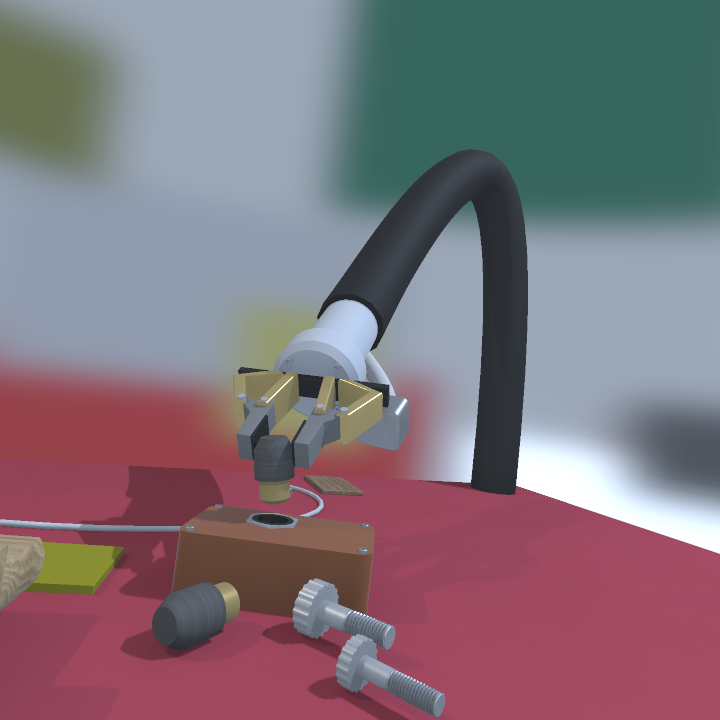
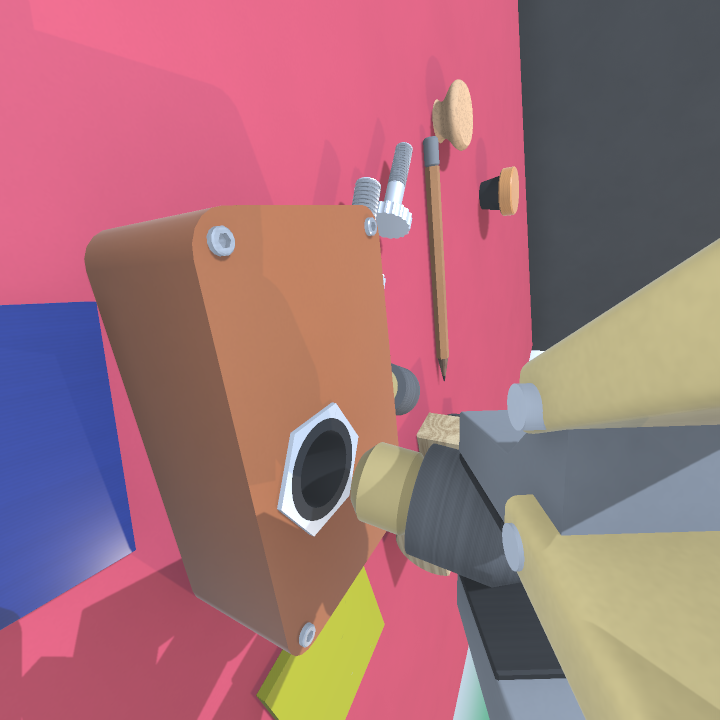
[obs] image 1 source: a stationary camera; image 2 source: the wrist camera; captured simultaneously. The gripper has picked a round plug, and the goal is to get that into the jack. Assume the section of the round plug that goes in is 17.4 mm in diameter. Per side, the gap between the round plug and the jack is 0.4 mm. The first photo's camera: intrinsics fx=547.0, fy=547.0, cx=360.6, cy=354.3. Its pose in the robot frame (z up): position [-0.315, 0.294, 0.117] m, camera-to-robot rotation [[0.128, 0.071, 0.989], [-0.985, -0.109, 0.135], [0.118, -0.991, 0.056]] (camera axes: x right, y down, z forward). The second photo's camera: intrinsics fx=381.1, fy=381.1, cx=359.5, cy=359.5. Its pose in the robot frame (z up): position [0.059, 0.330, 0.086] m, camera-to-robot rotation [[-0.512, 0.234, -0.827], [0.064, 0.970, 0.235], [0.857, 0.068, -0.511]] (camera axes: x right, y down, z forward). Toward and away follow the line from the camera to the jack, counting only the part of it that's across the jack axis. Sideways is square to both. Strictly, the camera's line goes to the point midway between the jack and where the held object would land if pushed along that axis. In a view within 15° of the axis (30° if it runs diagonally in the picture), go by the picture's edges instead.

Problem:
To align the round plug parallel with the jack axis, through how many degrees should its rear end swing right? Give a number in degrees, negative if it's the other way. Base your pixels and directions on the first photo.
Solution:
8
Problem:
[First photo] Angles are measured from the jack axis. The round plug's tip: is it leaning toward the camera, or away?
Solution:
away
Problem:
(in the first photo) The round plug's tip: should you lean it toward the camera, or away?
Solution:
toward
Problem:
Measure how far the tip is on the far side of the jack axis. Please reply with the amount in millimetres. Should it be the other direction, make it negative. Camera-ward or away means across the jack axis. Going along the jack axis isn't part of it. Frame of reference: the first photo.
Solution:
-0.2
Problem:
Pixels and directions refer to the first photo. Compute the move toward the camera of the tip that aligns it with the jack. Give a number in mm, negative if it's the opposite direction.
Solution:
-0.2
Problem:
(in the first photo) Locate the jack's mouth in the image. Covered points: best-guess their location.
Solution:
(273, 519)
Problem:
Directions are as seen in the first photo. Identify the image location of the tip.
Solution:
(275, 501)
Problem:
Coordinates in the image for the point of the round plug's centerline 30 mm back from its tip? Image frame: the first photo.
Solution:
(273, 449)
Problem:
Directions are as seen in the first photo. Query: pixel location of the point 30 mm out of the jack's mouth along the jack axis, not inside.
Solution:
(279, 466)
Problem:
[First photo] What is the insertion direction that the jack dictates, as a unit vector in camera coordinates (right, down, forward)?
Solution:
[-0.12, 0.99, -0.06]
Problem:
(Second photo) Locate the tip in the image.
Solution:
(362, 477)
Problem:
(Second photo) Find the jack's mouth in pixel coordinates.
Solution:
(325, 468)
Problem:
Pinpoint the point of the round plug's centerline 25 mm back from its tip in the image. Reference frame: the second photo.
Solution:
(476, 514)
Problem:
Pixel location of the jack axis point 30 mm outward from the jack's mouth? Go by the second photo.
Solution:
(448, 500)
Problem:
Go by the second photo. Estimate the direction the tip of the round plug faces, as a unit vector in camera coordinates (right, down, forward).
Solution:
[-0.90, -0.17, 0.40]
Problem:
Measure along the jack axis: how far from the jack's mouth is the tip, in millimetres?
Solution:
10.2 mm
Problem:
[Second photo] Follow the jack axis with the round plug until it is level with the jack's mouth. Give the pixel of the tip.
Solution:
(325, 467)
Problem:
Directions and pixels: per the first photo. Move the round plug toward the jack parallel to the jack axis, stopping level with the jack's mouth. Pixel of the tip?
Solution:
(272, 519)
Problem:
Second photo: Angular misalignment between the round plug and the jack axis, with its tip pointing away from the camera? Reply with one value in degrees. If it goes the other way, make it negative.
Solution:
-8
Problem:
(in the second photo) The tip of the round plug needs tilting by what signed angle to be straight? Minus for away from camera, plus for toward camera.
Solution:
-8°
